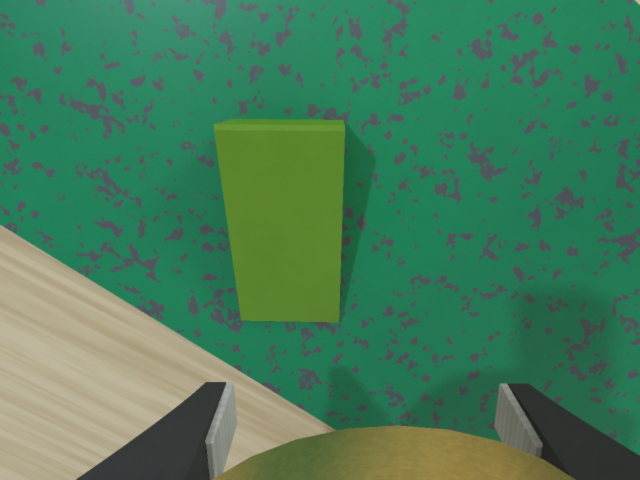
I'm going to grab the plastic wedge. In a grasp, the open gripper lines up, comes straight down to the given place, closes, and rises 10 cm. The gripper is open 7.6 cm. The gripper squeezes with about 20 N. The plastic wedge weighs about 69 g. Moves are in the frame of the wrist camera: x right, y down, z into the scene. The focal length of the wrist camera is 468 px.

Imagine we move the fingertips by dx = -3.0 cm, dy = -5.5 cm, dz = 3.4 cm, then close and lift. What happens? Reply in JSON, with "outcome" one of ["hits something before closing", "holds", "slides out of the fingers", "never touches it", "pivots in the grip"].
{"outcome": "never touches it"}

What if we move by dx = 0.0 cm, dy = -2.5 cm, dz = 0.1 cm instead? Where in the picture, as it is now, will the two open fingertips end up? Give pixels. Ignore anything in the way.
[236, 315] and [494, 316]
